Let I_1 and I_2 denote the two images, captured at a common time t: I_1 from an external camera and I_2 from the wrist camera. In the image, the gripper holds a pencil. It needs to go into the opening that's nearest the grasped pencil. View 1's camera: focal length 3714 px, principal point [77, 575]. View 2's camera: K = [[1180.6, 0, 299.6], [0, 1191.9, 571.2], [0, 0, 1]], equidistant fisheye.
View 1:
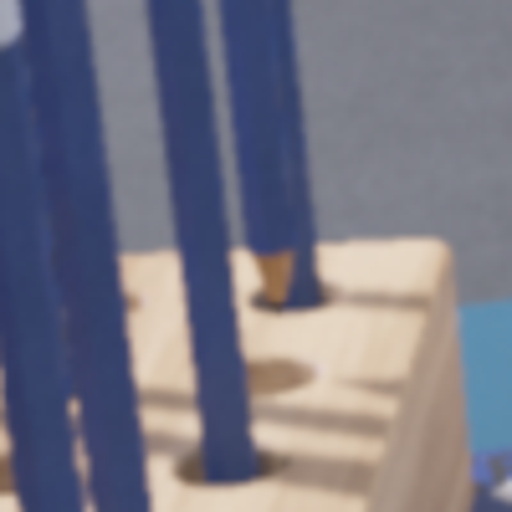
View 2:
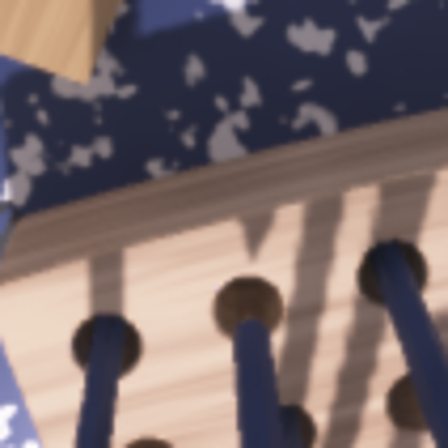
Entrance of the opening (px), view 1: [266, 375]
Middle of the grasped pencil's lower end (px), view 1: [278, 316]
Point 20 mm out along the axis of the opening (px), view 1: [250, 238]
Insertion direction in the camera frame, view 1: [0.13, 0.90, 0.41]
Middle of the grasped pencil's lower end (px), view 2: [249, 314]
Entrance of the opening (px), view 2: [248, 309]
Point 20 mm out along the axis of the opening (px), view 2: [253, 352]
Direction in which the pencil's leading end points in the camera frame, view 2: [-0.08, -0.59, 0.81]
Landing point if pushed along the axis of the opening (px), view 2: [247, 297]
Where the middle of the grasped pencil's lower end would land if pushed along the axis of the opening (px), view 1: [285, 375]
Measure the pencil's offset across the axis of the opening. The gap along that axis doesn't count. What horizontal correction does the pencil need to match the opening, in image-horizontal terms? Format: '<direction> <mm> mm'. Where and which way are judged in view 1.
left 2.6 mm
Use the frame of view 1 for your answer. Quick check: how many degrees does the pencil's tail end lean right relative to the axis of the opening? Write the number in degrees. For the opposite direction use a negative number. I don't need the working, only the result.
+0.3
